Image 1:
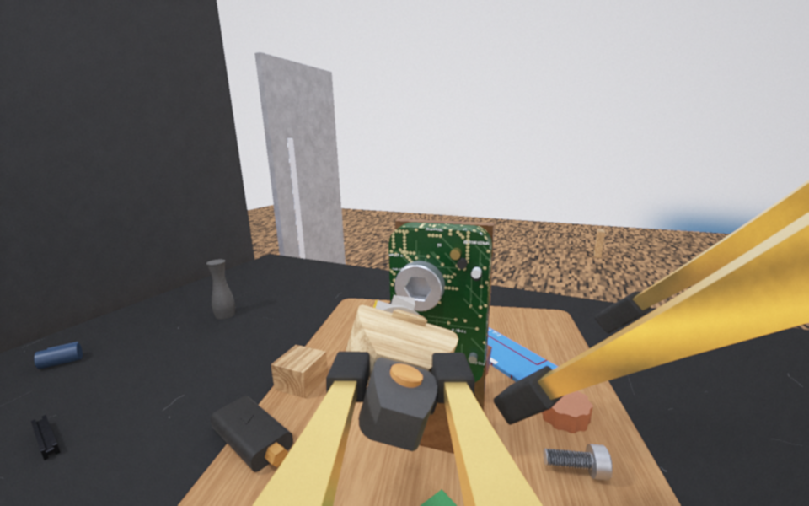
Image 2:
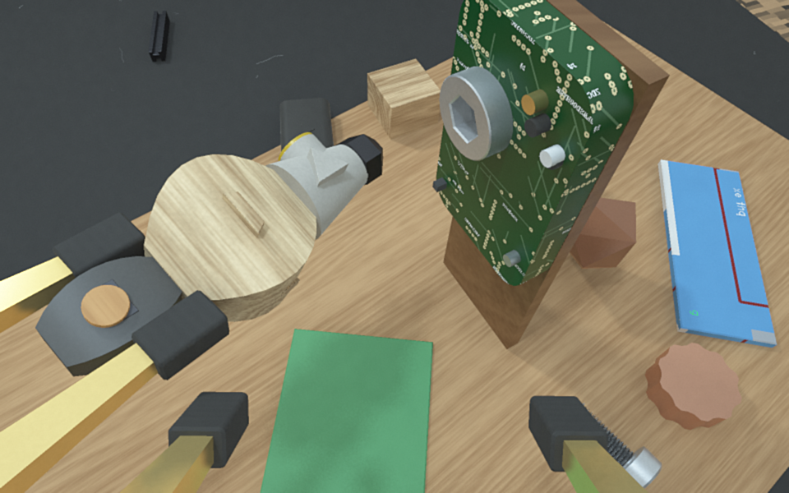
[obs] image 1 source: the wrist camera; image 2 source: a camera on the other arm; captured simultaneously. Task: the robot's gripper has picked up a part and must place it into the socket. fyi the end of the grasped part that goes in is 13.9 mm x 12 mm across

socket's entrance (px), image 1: [417, 288]
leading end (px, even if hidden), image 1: [400, 308]
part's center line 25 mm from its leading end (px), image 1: [399, 327]
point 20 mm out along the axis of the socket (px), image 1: [406, 304]
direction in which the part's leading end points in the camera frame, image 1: [0.00, -0.14, 0.99]
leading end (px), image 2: [375, 149]
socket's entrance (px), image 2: [463, 119]
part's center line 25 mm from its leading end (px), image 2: [308, 192]
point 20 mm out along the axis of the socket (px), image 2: [404, 143]
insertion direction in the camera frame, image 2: [0.86, -0.41, 0.29]
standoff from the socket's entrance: 29.6 mm
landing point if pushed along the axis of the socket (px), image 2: [464, 113]
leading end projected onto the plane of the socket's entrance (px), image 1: [417, 284]
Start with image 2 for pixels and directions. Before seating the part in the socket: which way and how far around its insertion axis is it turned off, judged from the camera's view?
clockwise 17°
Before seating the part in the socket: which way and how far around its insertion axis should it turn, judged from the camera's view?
counterclockwise 17°
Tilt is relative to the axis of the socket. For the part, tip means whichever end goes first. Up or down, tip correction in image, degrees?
Down 8°
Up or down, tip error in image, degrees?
Up 8°
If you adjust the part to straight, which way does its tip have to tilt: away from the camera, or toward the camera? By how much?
Toward the camera, 18 degrees
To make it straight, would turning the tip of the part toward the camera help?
Yes
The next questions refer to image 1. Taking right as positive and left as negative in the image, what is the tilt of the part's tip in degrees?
-18°
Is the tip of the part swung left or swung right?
It's swung left.
